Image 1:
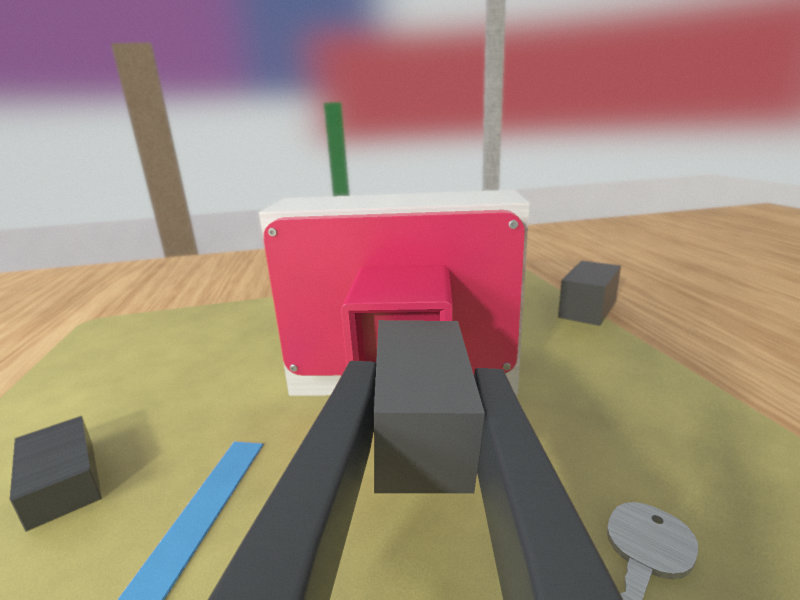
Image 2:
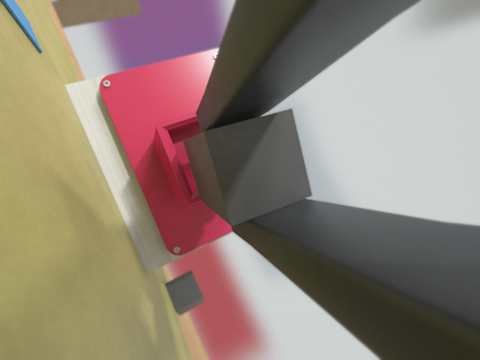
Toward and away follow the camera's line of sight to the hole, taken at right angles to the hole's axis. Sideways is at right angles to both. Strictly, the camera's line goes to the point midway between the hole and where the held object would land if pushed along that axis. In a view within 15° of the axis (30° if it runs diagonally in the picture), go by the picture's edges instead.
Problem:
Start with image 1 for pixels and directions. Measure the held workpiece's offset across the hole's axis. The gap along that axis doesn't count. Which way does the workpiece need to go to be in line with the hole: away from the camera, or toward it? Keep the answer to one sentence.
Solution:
It needs to go away from the camera.

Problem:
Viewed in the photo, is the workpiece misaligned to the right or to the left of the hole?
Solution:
Right

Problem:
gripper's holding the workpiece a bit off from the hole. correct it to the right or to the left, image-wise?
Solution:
to the left

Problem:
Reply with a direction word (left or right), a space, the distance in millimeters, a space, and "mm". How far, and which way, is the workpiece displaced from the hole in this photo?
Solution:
right 7 mm

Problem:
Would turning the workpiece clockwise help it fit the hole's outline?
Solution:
No.

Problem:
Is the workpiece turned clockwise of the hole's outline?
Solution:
Yes.

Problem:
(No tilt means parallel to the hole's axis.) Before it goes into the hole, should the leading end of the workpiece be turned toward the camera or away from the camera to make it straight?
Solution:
away

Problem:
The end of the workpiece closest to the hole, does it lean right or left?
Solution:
It leans left.
